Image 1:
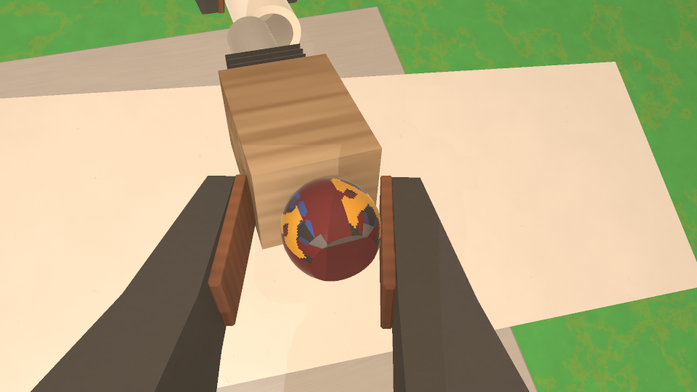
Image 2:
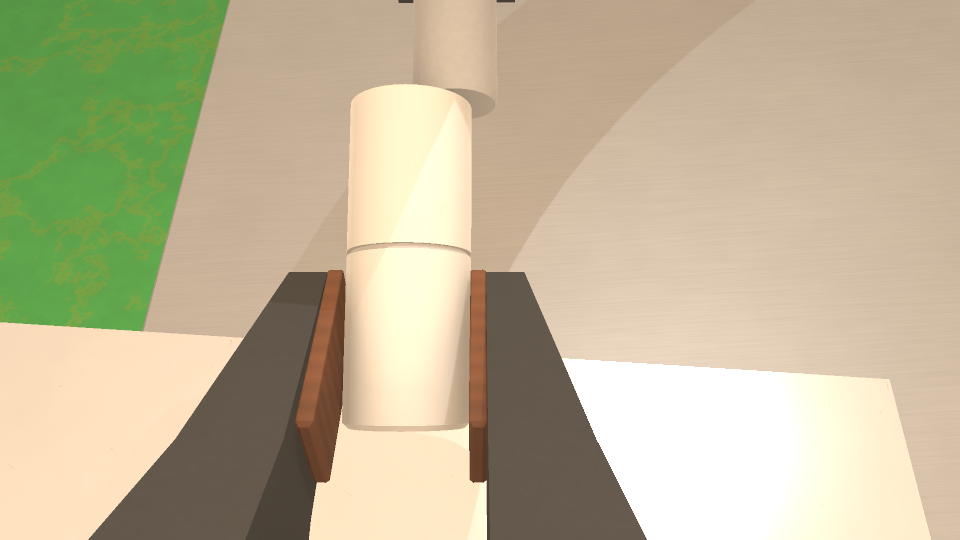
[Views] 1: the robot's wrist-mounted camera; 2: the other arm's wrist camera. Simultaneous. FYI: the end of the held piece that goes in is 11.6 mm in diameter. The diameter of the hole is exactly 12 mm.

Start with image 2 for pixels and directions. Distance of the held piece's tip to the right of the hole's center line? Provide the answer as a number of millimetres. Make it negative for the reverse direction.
5.9
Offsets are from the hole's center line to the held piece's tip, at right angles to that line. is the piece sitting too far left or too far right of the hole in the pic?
too far right
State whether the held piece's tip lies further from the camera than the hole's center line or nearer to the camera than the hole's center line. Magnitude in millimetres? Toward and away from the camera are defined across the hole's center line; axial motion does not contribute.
nearer, 1.1 mm
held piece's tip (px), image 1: [249, 36]
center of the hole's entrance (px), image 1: [271, 35]
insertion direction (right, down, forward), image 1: [-0.33, -0.68, 0.65]
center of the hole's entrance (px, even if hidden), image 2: [411, 108]
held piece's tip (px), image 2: [455, 105]
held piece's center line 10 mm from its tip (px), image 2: [455, 36]
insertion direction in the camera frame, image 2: [0.00, 0.99, -0.15]
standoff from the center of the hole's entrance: 0.2 mm
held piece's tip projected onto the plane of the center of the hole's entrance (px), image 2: [455, 106]
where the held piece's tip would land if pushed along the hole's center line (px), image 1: [248, 35]
